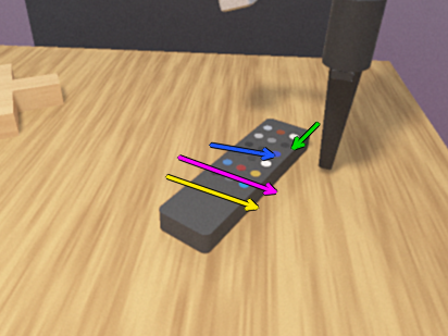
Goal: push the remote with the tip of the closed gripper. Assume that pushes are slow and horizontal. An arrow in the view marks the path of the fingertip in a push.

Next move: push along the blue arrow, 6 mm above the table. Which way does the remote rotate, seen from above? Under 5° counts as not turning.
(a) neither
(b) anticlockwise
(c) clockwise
c
